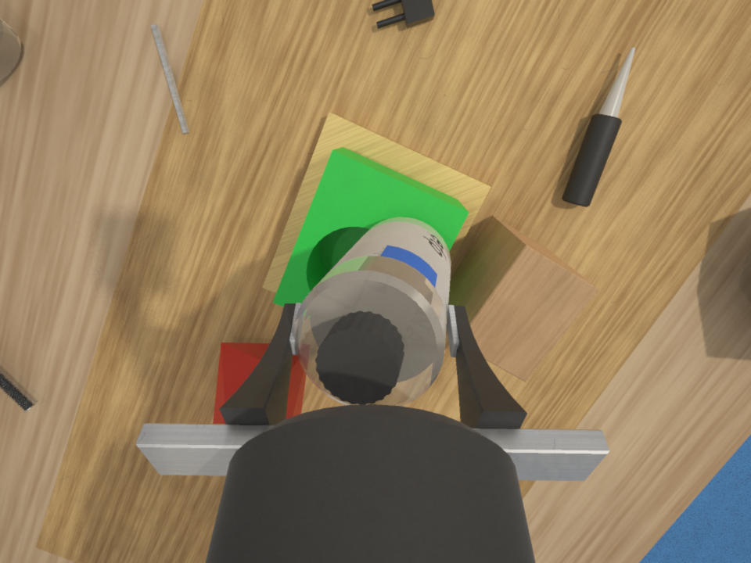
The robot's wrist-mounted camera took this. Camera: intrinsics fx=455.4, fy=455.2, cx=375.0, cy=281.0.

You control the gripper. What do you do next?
Tilt the held container's back end 8° right, pivoting on its leading end. Move the held container 21.2 mm left and 10.3 mm farther from the camera. Then guide it straight in.
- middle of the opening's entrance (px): (355, 275)
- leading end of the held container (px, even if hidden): (402, 263)
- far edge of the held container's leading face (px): (397, 303)
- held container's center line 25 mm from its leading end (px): (395, 280)
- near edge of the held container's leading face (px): (409, 221)
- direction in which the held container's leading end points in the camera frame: [0.18, -0.31, 0.94]
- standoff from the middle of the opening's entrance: 5.2 mm
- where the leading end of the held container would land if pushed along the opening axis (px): (402, 260)
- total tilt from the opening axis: 8°
